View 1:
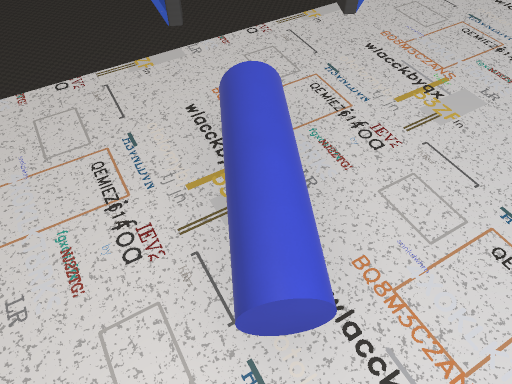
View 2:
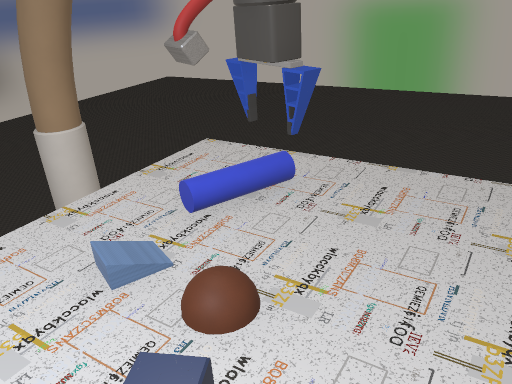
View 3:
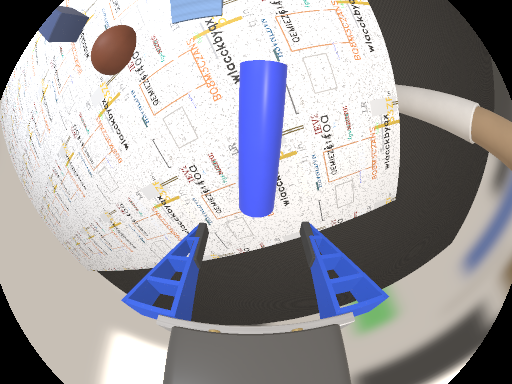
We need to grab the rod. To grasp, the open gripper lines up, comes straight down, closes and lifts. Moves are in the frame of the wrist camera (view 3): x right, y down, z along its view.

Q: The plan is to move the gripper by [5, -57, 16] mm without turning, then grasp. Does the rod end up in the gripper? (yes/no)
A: no
